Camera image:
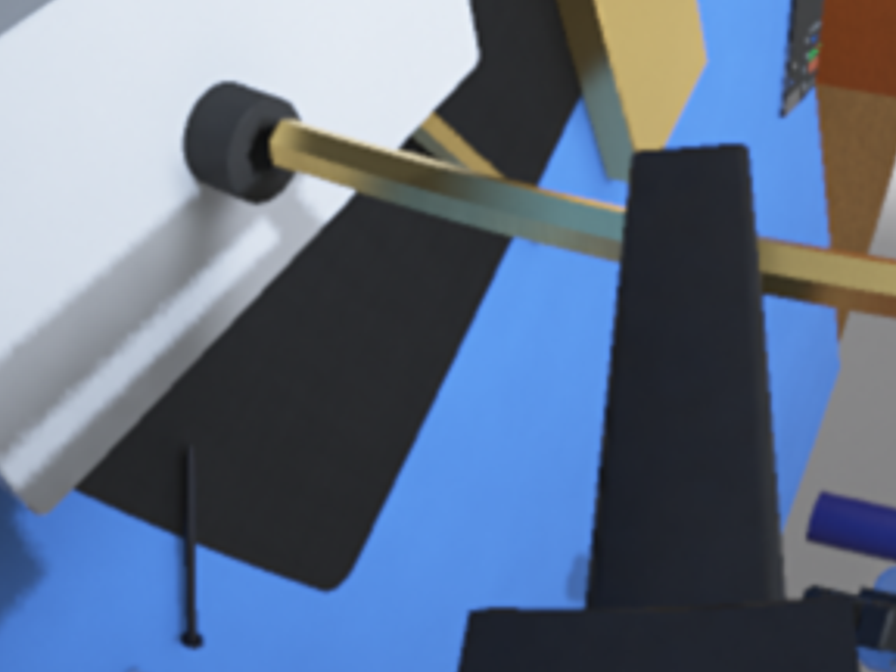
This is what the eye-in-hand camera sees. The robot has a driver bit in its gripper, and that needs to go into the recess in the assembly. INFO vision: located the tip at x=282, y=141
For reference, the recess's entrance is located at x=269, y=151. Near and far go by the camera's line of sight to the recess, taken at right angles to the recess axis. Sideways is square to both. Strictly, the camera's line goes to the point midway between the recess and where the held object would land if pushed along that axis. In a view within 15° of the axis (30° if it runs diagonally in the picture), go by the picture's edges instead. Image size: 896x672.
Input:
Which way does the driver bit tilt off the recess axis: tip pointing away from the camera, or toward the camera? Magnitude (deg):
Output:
5° toward
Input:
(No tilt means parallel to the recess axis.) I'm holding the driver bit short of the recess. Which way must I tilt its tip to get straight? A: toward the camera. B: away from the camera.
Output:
B
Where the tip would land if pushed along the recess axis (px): x=262, y=133
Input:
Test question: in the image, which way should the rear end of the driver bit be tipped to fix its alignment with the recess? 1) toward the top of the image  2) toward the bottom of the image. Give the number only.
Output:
2
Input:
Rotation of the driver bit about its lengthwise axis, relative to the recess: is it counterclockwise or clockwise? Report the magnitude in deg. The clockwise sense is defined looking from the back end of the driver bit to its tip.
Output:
7° clockwise
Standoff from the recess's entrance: 3.8 mm
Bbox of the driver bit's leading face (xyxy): [270, 122, 295, 160]
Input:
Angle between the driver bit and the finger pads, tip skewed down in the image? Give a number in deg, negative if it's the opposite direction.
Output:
-7
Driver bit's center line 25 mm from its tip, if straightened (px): x=436, y=194
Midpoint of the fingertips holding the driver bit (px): x=699, y=233
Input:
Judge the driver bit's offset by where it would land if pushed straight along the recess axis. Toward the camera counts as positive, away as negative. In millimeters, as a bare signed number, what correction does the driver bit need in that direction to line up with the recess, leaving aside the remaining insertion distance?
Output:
-2.5
